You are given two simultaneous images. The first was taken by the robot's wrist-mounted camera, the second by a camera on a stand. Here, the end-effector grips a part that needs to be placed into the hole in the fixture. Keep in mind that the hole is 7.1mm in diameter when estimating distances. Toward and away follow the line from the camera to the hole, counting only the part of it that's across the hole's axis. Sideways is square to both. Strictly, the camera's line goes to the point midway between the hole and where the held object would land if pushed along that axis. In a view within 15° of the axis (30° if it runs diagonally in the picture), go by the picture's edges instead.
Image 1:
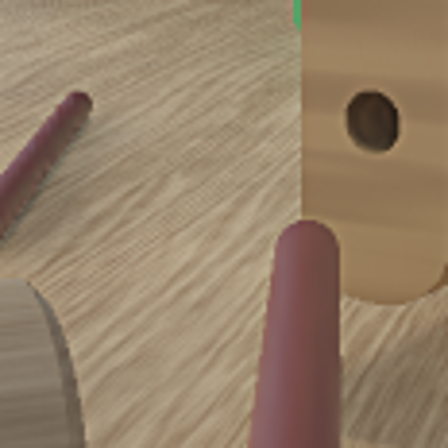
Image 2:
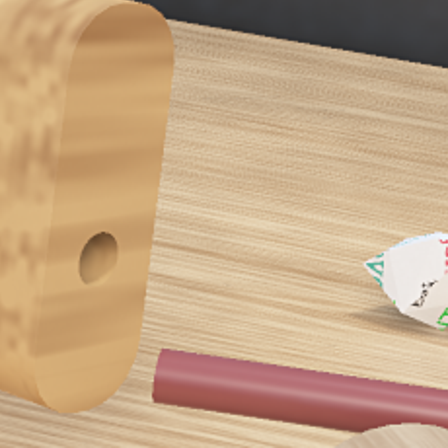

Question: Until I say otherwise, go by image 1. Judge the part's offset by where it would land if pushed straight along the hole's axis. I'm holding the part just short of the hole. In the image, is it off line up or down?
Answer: down
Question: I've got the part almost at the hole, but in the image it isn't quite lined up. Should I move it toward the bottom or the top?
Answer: top
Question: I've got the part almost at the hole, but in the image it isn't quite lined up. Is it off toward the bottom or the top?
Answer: bottom
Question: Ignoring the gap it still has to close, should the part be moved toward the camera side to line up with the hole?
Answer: Yes
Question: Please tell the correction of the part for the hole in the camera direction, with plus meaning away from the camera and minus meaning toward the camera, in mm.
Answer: -4.9 mm
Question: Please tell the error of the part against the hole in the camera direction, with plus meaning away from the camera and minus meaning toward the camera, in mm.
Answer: +4.9 mm
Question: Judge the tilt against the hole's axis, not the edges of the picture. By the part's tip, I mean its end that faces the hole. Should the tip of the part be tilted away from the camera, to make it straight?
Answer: No
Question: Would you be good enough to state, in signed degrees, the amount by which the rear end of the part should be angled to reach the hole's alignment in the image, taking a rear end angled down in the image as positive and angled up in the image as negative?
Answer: -11°
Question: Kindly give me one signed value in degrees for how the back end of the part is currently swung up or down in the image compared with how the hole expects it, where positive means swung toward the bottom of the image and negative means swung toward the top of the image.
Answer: +11°
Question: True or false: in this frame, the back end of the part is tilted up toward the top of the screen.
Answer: False
